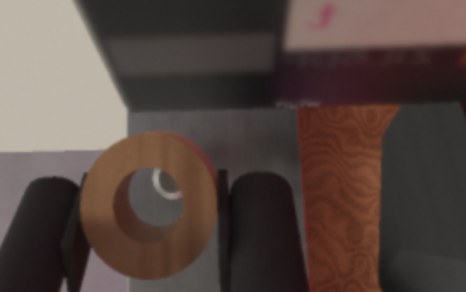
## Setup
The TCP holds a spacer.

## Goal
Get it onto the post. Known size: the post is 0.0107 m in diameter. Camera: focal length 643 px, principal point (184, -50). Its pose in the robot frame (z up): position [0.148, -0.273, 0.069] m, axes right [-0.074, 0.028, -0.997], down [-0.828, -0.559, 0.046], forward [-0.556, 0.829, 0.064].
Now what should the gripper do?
It's lined up and straight, so guide it straight on.
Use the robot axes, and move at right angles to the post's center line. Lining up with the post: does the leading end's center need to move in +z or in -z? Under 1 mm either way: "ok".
ok
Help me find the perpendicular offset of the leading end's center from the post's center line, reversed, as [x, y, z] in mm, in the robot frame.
[0.0, 0.0, 0.0]
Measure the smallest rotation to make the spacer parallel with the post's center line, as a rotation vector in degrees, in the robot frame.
[0, 0, 0]
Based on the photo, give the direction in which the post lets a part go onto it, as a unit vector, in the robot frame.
[-0.74, 0.67, 0.00]
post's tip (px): (171, 178)
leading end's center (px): (159, 192)
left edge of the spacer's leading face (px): (100, 192)
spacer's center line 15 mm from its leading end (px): (151, 201)
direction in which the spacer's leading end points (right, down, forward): [0.08, 0.24, 0.97]
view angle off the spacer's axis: 9°
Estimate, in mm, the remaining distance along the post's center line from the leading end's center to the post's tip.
Hard to tell when looking along the axis: probably 20 to 40 mm. A look from the side would help.
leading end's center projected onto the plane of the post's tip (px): (171, 178)
